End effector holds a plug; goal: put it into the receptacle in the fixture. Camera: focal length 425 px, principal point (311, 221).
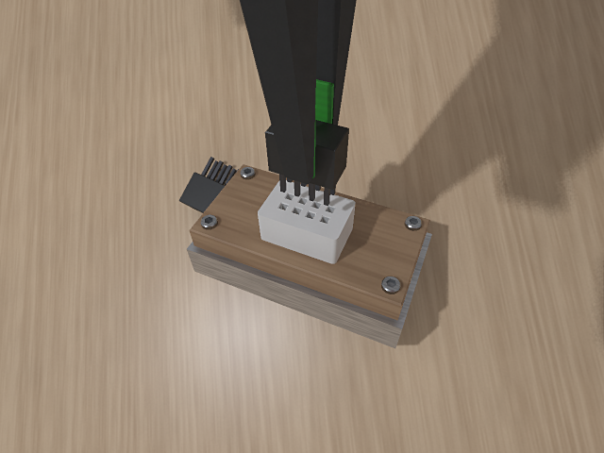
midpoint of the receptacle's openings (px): (306, 207)
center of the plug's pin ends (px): (307, 192)
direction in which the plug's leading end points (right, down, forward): [0.00, 0.66, 0.75]
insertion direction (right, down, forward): [0.00, 0.66, 0.75]
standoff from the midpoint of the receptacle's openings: 7.5 mm
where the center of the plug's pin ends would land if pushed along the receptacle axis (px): (308, 207)

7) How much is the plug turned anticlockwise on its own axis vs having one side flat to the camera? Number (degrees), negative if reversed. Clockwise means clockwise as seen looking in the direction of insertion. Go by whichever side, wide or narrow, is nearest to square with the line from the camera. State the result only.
-24

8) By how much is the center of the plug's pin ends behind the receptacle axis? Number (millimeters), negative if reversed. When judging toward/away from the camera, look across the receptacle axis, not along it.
-0.1
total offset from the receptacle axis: 0.4 mm
